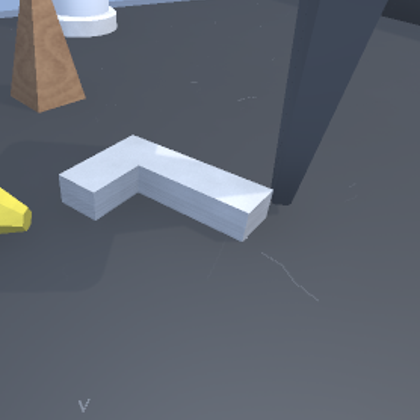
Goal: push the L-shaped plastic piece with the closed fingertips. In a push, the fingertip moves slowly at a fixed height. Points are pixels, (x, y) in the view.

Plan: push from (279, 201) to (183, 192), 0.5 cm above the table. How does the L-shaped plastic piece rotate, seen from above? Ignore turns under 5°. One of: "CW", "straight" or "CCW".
CW
